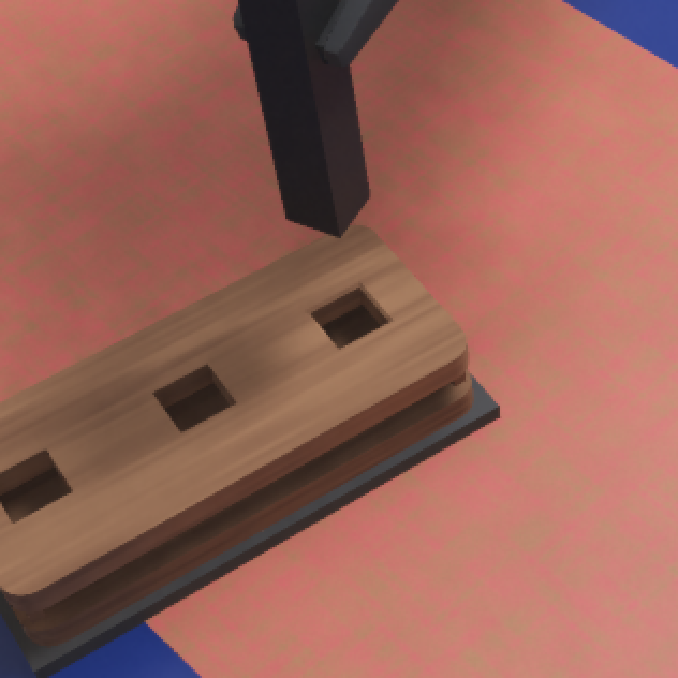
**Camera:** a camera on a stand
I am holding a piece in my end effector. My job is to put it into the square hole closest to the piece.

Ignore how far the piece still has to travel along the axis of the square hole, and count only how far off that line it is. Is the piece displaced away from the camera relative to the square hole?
No

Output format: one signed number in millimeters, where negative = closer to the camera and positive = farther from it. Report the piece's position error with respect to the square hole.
-1.3

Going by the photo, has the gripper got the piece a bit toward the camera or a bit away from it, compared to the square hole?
A bit toward the camera, 1.3 mm.

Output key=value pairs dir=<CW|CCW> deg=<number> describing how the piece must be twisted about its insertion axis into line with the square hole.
dir=CW deg=30
